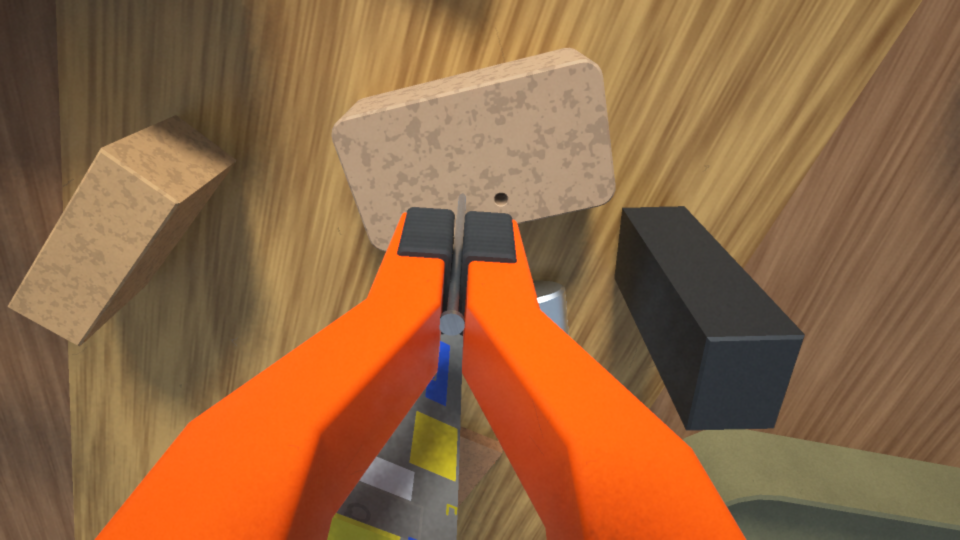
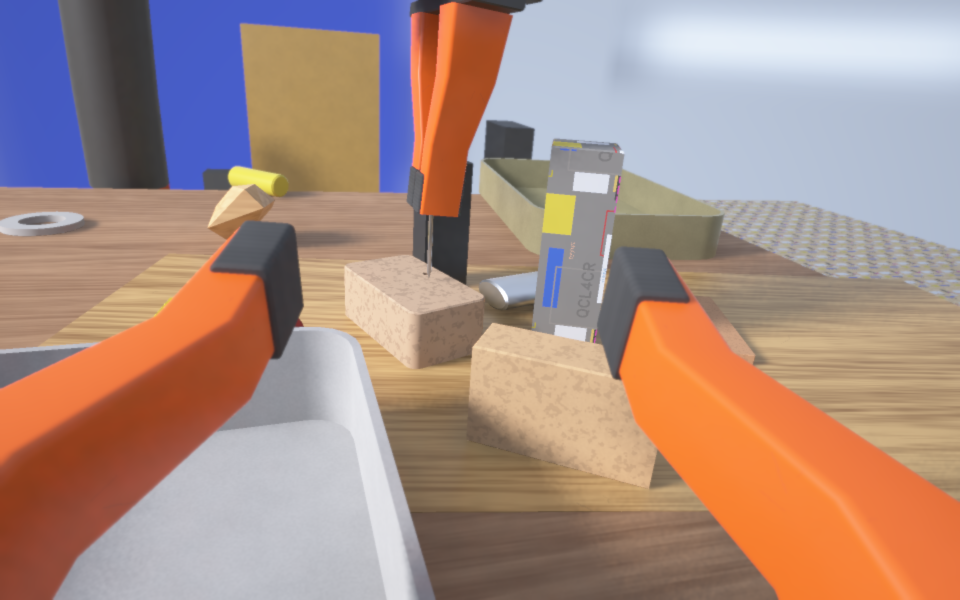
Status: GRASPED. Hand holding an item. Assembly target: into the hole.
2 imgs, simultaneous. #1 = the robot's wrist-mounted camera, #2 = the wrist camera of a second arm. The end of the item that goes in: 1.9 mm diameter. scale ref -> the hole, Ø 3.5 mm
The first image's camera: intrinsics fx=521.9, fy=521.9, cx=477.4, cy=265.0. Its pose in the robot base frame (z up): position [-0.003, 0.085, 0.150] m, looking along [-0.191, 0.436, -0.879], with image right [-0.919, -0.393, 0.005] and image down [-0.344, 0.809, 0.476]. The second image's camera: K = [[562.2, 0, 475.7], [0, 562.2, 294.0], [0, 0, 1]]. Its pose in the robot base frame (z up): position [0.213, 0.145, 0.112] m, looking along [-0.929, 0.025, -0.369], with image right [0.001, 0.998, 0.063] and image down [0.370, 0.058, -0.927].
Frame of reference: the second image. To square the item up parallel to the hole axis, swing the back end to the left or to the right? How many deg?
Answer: 0°
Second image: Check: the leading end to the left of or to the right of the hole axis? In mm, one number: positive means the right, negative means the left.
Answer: +1.1
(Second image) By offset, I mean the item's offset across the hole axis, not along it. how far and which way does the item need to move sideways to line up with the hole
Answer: 1.1 mm left
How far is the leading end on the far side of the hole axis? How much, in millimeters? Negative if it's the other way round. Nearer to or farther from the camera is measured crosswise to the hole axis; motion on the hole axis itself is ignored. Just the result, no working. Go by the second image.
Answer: -10.0
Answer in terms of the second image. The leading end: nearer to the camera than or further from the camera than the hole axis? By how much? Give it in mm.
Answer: nearer, 10.0 mm
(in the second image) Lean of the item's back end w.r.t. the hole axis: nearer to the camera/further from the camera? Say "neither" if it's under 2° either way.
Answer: neither
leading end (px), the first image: [462, 193]
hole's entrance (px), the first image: [501, 199]
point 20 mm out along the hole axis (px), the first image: [505, 232]
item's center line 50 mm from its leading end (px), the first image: [453, 299]
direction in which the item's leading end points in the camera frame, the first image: [0.00, -0.48, 0.88]
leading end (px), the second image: [428, 277]
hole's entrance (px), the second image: [426, 273]
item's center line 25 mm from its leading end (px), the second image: [430, 222]
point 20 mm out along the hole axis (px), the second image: [427, 231]
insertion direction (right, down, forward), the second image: [-0.06, 0.93, 0.37]
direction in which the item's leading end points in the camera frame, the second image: [-0.07, 0.92, 0.38]
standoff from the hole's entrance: 1.6 mm
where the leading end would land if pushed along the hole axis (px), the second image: [428, 281]
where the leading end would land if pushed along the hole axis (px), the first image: [462, 191]
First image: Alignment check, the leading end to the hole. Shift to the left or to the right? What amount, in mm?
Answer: right, 9.7 mm
